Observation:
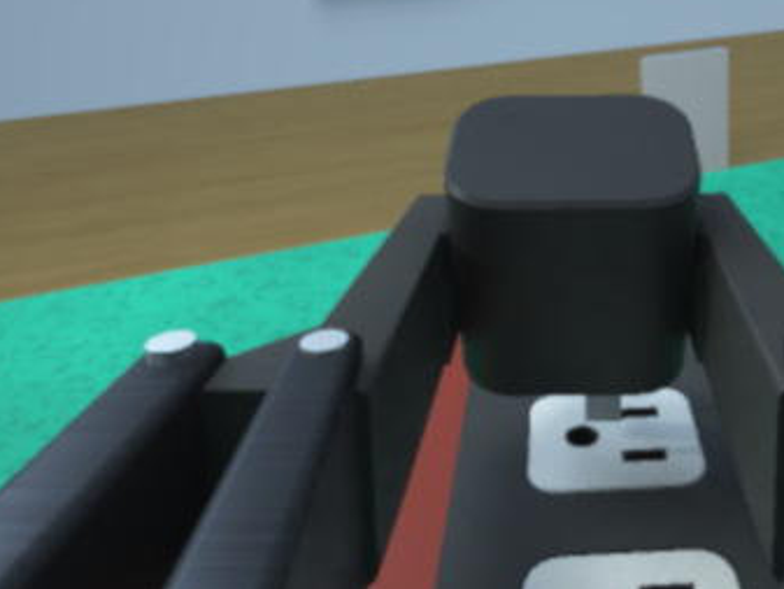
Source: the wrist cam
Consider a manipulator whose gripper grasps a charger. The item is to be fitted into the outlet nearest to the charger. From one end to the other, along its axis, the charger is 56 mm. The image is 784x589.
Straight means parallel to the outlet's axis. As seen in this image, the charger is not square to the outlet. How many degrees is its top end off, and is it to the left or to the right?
2 degrees, to the right

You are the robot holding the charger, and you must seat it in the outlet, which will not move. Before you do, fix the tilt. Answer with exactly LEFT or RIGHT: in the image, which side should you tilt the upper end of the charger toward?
LEFT

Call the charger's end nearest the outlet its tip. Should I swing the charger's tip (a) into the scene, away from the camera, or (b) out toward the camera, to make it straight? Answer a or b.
b

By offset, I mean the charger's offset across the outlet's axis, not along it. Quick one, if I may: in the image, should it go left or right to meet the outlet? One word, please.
right
